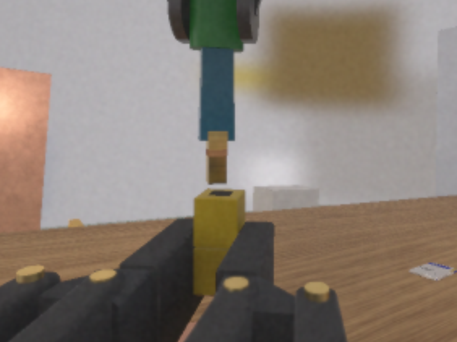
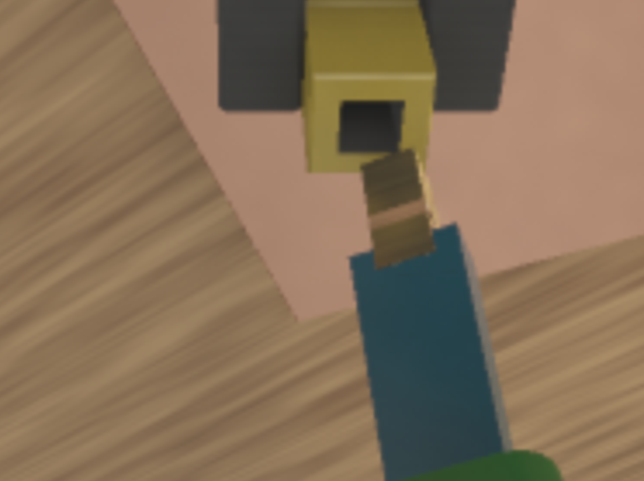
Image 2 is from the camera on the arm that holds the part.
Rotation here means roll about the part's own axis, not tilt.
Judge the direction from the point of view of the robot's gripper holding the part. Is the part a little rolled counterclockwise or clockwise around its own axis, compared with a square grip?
Counterclockwise
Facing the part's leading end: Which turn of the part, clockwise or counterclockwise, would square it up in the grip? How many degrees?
Counterclockwise, 24°
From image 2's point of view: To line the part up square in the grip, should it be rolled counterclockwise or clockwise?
Clockwise
